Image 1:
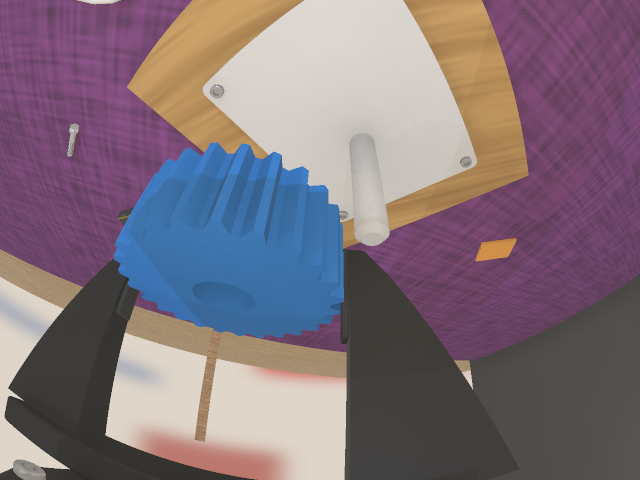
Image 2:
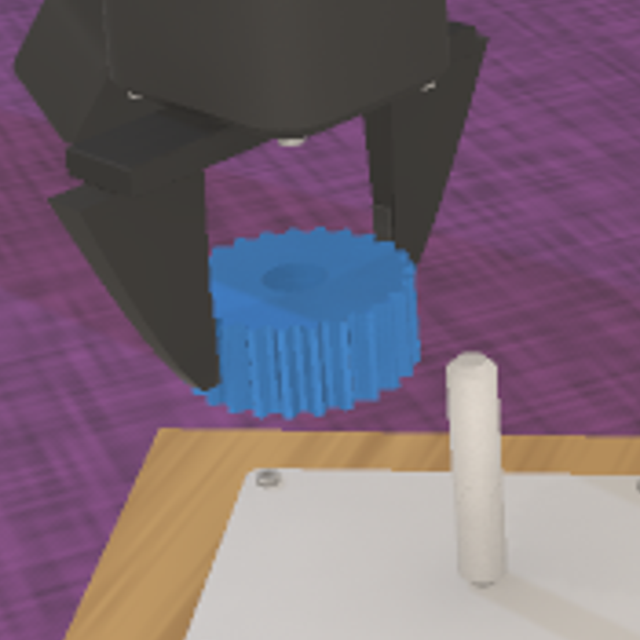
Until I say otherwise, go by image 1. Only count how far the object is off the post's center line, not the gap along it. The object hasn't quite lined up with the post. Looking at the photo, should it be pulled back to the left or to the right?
It should be pulled back to the right.

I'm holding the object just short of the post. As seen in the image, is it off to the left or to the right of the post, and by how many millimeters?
To the left, 33.6 mm

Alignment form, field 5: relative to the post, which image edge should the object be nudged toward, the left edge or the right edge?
Right edge

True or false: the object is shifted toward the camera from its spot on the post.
True

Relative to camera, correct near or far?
Far

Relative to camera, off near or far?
Near
